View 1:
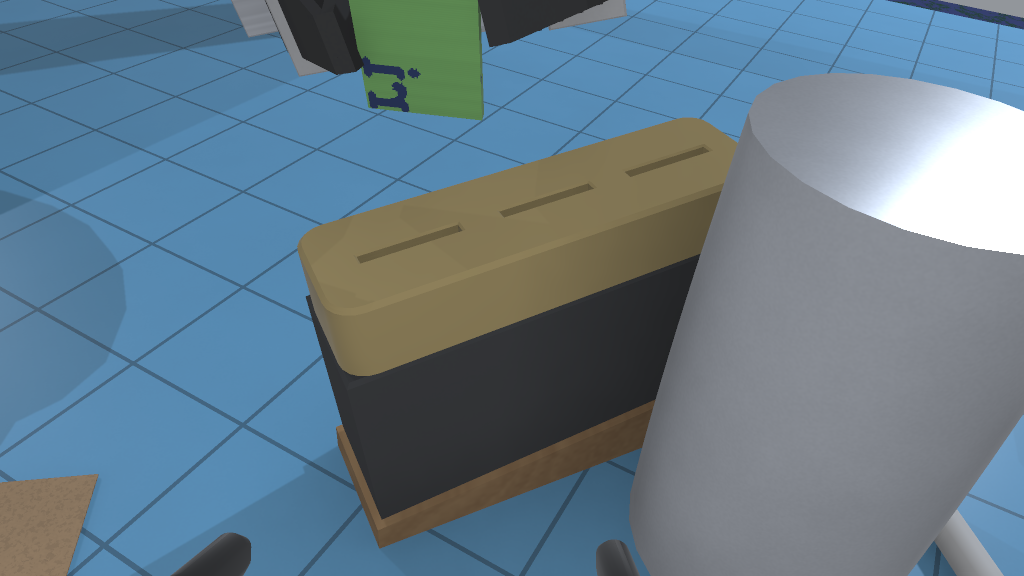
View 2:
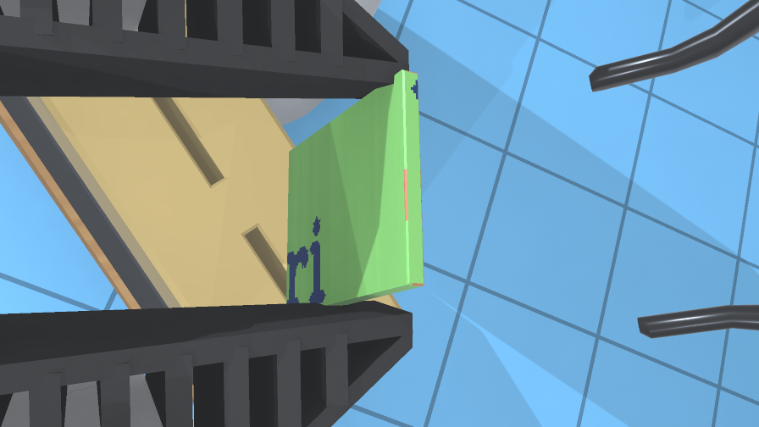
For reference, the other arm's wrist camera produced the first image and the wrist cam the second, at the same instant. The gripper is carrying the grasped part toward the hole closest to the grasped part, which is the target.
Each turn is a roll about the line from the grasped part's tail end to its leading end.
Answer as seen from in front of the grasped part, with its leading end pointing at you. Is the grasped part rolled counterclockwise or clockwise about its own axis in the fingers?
counterclockwise
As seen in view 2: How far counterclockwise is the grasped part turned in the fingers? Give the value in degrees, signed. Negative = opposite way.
-8
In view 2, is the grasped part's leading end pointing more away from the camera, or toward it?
away
